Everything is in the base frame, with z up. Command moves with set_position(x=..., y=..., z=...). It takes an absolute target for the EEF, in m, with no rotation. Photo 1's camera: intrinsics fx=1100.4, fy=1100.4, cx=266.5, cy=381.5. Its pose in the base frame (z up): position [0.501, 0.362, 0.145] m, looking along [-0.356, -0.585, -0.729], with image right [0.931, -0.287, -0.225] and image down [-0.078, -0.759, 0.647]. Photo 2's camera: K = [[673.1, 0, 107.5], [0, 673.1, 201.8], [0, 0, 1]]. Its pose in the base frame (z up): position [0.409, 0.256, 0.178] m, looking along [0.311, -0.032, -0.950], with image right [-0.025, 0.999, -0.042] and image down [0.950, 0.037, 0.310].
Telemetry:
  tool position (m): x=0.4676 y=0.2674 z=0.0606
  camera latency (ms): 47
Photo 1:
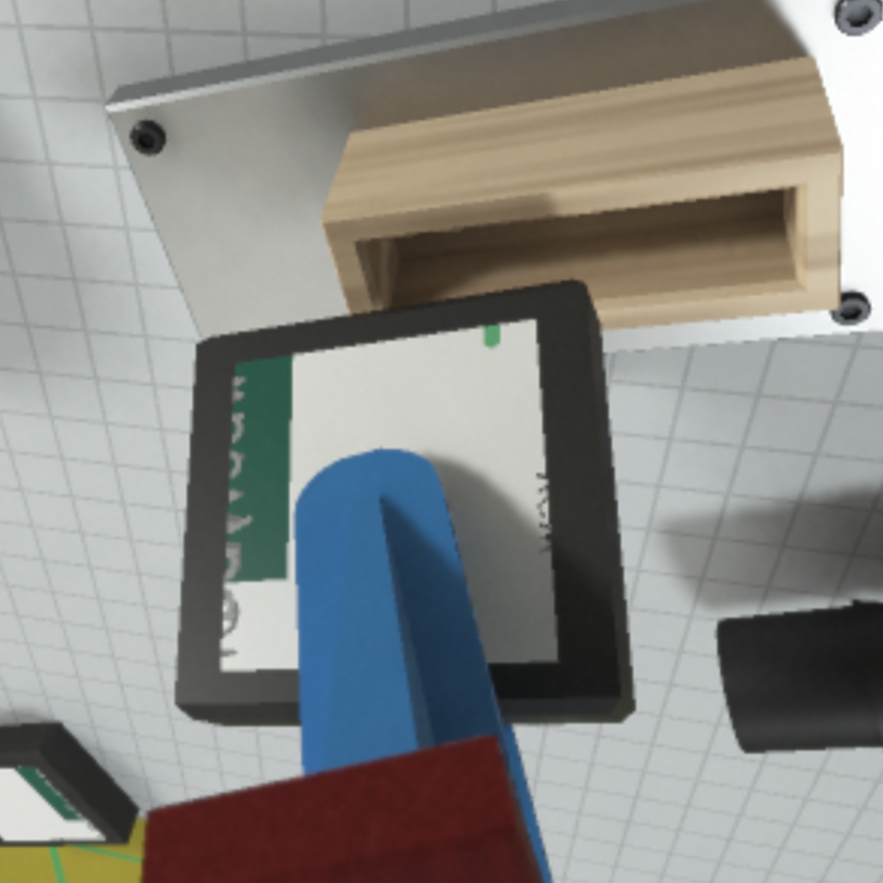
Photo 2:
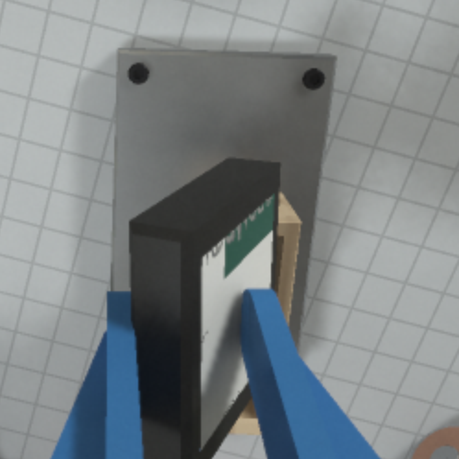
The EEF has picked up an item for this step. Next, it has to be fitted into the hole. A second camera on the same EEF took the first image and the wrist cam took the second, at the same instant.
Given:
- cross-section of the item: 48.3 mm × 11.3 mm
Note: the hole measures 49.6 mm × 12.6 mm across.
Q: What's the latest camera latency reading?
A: 47 ms
